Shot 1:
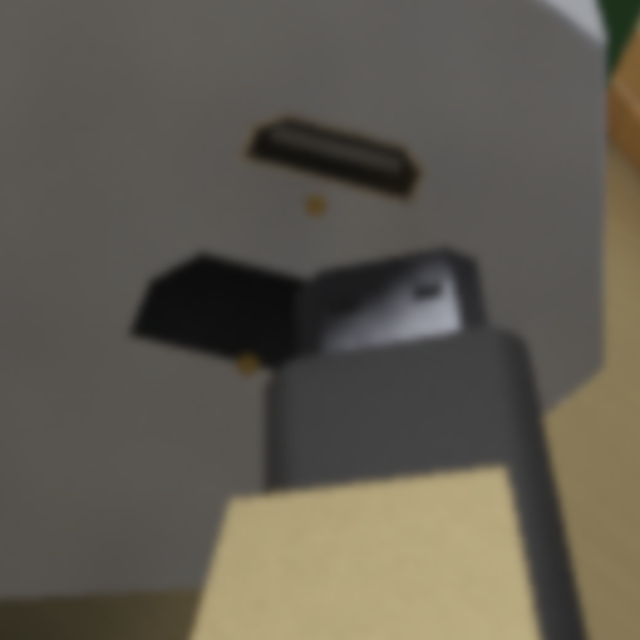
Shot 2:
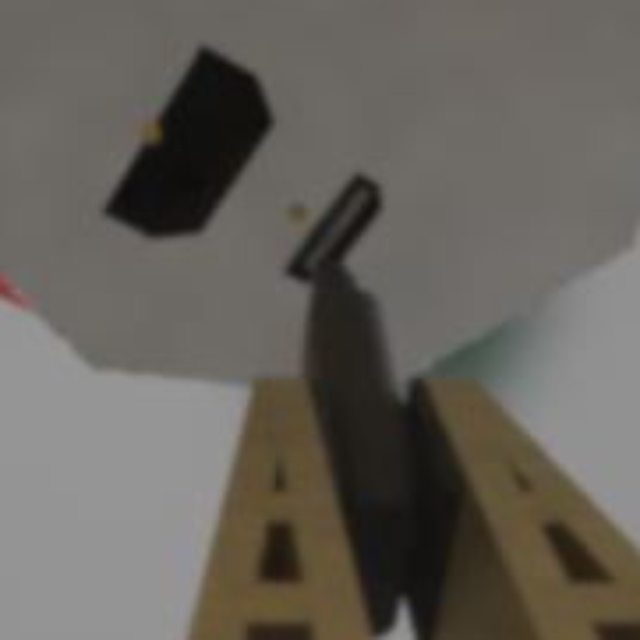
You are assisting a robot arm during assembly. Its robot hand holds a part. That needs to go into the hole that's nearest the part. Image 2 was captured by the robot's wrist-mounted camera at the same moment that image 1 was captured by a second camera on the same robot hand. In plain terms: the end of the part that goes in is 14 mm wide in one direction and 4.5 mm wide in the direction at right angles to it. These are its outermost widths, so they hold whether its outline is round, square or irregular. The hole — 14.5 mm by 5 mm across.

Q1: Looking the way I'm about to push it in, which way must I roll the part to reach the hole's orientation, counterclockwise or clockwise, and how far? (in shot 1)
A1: Clockwise, 29°.
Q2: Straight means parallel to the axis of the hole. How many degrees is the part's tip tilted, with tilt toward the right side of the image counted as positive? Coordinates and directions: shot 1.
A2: -2°
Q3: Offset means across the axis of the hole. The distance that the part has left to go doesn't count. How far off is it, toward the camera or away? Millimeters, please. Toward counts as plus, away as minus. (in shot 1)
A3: -1.5 mm
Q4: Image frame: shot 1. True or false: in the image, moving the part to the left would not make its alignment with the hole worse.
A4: True
